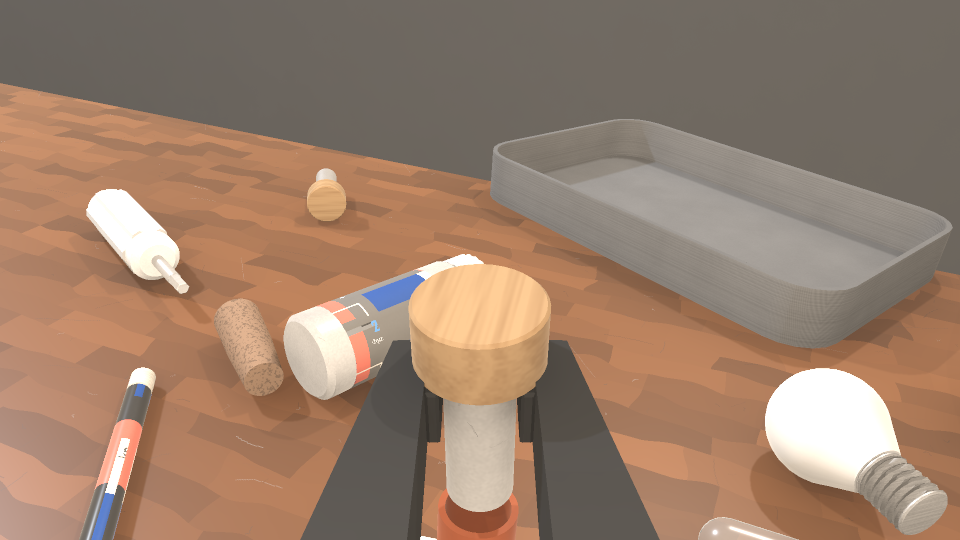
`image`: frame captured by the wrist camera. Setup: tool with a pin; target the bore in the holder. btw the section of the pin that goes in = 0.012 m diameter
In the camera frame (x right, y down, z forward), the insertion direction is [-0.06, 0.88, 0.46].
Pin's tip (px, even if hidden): (479, 488)
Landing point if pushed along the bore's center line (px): (478, 506)
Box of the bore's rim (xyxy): [445, 482, 511, 532]

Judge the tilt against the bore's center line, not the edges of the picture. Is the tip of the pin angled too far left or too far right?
Too far right

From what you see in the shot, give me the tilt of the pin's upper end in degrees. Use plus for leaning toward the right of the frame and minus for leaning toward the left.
-3°
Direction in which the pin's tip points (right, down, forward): [0.00, 0.83, 0.55]

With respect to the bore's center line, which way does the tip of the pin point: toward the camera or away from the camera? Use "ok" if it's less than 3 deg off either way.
Away

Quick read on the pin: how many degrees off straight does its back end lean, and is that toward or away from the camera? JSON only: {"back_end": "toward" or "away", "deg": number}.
{"back_end": "toward", "deg": 6}
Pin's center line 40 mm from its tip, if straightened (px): (494, 296)
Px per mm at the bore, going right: 5.5
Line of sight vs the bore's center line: 44 deg
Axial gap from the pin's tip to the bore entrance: 4.4 mm
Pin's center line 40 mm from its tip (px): (479, 311)
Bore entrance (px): (478, 506)
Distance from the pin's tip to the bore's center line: 0.0 mm
